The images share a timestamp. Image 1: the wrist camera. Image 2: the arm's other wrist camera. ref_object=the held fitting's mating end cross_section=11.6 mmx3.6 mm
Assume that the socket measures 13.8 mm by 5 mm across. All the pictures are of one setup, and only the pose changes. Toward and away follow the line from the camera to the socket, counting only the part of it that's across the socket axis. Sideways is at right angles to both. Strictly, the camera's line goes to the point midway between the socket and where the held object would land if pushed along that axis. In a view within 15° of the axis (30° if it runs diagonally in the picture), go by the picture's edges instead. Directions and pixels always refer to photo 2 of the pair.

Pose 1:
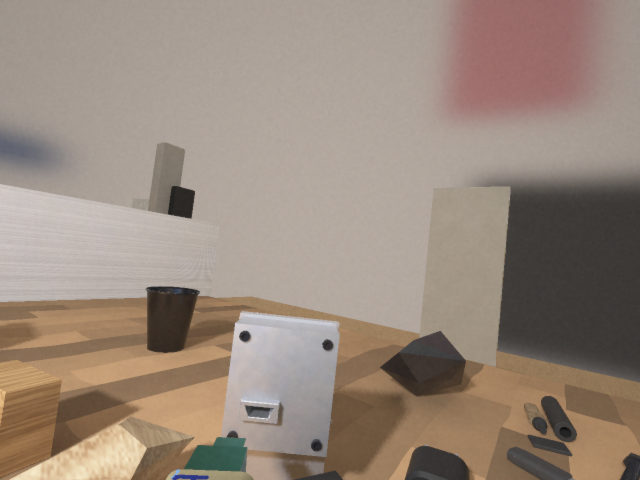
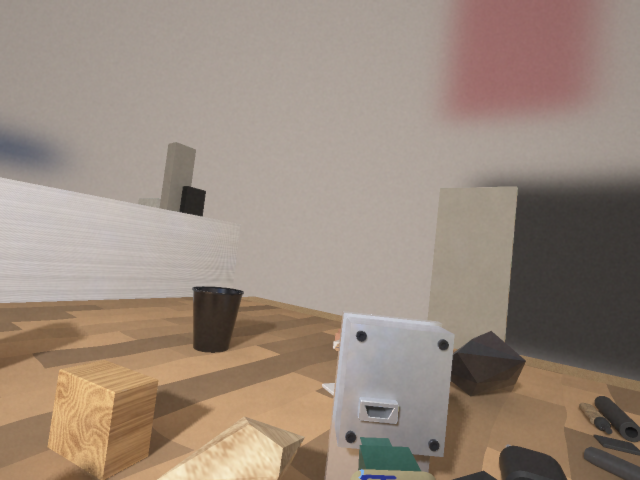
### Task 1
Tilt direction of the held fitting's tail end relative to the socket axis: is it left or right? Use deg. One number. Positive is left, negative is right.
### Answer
0

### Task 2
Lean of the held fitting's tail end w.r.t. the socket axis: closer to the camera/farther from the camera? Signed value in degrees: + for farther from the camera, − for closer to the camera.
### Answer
0

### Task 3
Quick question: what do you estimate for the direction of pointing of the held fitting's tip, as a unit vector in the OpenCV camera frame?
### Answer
[-0.04, 0.05, 1.00]

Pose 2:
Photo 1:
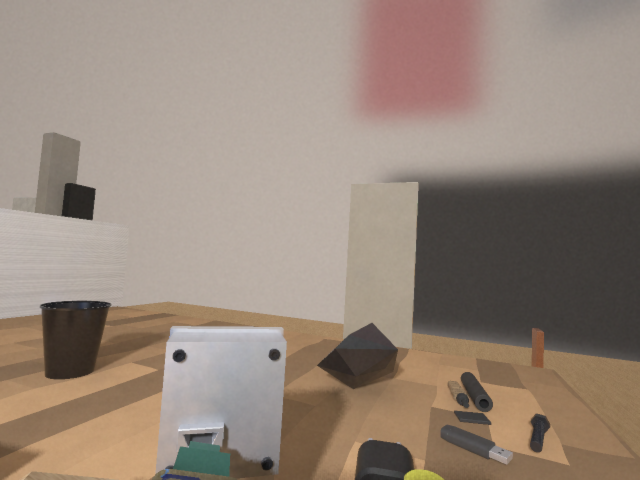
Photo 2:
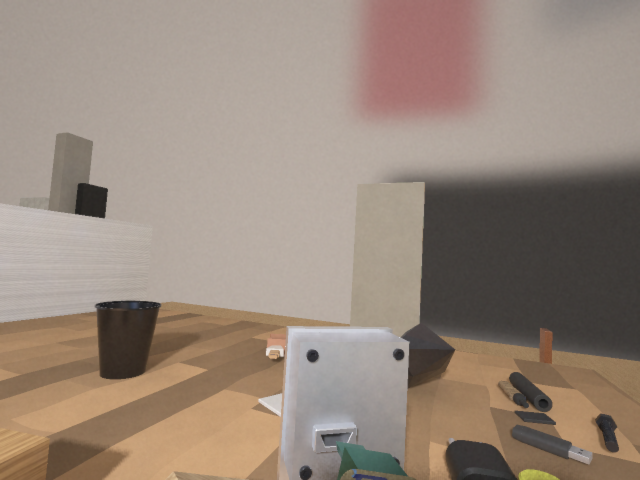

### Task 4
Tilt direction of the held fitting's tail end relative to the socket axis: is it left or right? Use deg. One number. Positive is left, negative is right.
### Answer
1

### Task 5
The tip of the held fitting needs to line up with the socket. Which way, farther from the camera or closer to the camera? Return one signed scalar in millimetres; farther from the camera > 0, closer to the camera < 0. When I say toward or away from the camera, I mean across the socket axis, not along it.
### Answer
0.0

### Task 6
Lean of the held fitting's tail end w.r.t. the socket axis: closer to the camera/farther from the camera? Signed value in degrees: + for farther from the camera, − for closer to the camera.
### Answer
-3

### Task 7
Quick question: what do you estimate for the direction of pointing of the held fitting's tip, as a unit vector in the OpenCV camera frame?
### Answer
[-0.23, 0.08, 0.97]

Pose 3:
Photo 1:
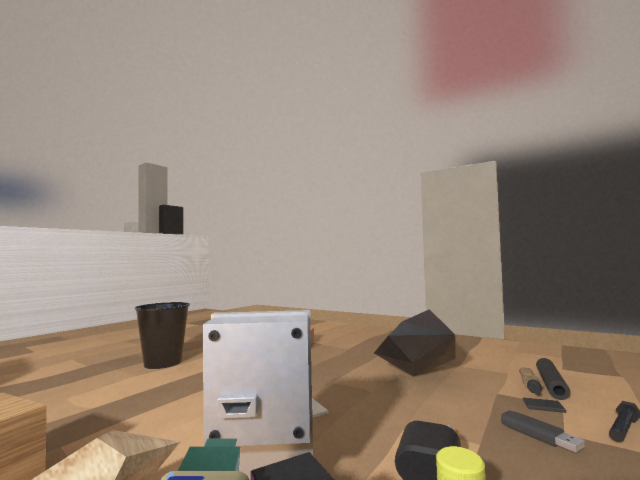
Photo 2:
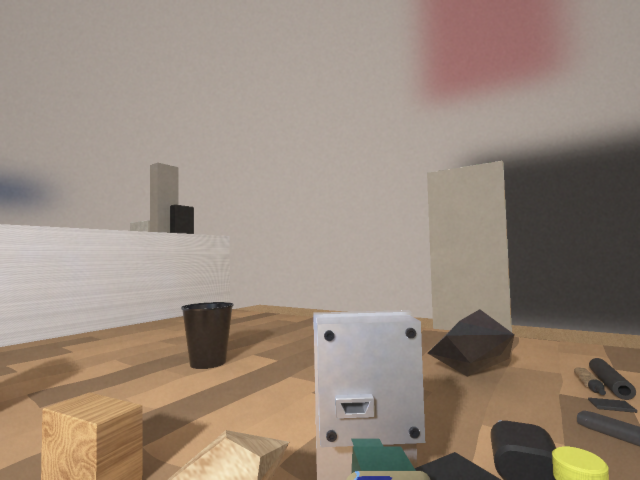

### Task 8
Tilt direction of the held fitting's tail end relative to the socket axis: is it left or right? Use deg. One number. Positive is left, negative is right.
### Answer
-4

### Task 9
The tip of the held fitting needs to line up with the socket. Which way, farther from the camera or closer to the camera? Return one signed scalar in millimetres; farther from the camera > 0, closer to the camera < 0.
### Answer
-1.7

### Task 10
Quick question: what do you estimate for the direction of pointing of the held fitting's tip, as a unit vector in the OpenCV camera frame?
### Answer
[-0.10, 0.05, 0.99]

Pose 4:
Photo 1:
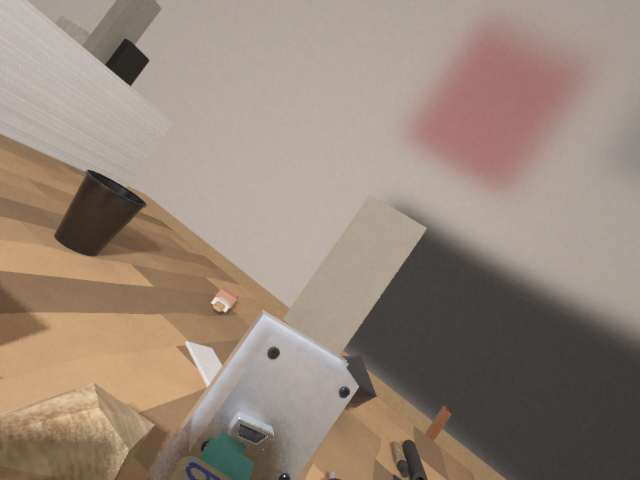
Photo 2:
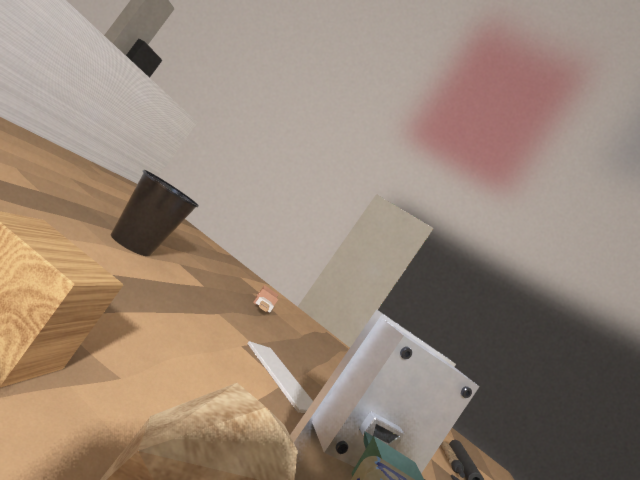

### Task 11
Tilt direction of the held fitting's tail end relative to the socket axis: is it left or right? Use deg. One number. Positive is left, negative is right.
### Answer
6

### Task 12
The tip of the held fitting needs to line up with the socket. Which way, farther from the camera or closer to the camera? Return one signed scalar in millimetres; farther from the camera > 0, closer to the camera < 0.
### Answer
7.1

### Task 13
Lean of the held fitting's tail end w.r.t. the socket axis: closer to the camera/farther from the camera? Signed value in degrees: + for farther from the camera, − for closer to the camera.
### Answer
-18

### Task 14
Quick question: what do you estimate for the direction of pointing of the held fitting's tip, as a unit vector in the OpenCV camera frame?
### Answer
[-0.04, 0.05, 1.00]

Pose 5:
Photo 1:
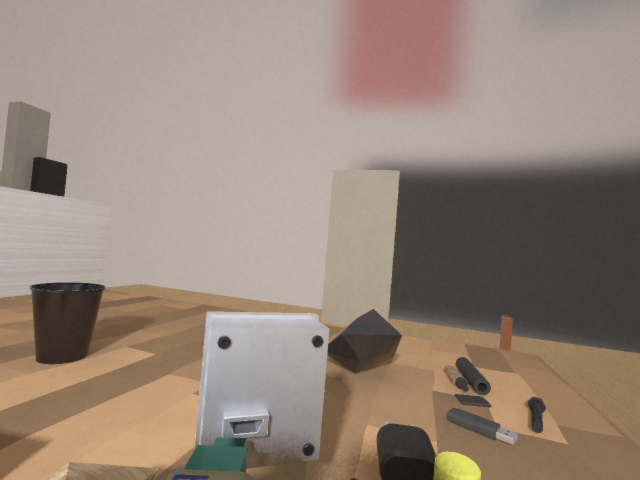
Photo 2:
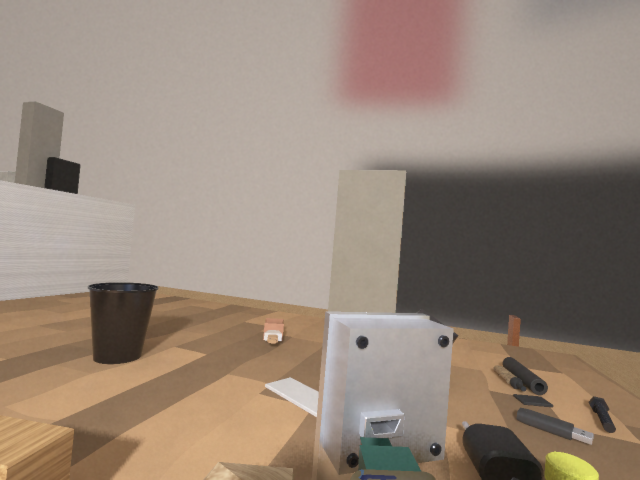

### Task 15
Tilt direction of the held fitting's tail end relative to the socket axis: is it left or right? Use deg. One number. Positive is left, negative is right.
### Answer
11

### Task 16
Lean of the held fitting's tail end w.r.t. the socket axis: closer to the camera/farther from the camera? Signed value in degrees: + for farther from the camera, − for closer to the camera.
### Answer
-13

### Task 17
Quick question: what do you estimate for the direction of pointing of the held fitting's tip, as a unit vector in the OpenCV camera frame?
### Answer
[-0.04, 0.05, 1.00]

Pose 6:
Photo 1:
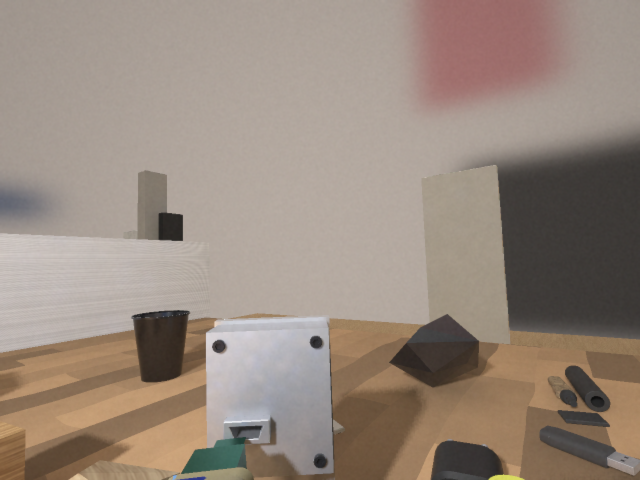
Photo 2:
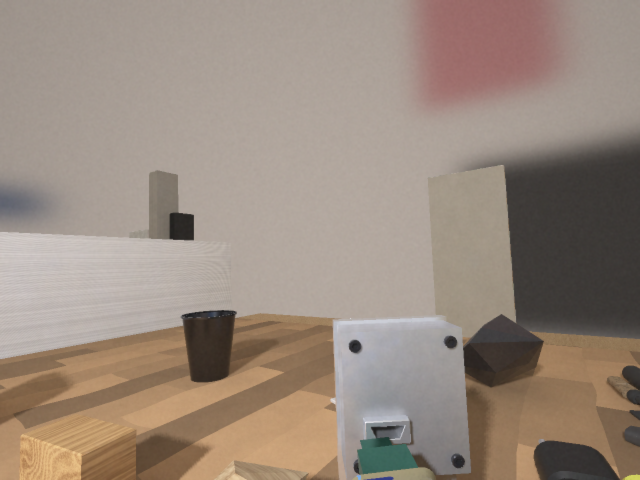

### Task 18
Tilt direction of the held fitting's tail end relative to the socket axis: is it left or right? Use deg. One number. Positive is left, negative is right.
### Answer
1

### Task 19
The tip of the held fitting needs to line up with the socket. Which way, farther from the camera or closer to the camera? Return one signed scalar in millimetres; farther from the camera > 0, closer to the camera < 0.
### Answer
-1.1

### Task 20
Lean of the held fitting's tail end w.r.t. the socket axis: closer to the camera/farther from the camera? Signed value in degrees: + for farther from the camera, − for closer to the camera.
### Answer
1

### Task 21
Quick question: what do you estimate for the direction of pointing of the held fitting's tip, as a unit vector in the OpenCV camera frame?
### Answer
[-0.03, 0.06, 1.00]
